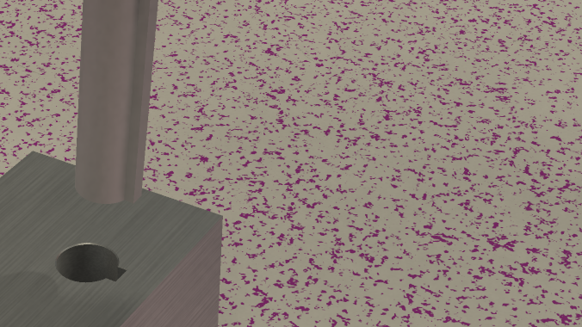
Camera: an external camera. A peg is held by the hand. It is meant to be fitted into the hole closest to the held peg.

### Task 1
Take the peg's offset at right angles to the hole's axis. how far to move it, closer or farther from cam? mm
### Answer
farther, 4.0 mm

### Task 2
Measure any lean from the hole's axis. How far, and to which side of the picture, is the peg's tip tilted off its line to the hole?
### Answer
4° to the left

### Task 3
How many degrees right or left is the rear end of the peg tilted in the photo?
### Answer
4° right.

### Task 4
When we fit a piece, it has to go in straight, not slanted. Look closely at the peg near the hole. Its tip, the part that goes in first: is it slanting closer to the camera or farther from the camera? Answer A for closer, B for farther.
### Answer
B

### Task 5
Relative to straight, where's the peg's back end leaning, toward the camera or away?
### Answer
It's leaning toward the camera.

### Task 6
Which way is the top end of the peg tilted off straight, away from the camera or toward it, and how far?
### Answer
Toward the camera, 3 degrees

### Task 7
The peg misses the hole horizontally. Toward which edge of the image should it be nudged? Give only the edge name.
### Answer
left
